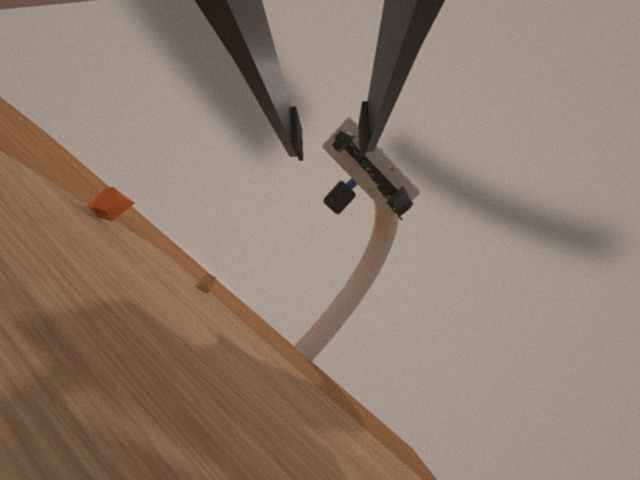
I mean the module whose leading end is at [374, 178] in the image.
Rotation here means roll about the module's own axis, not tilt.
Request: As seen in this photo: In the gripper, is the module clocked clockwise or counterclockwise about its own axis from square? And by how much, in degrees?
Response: 10° clockwise
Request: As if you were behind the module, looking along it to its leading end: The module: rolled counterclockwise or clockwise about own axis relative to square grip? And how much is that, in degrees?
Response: 10° counterclockwise
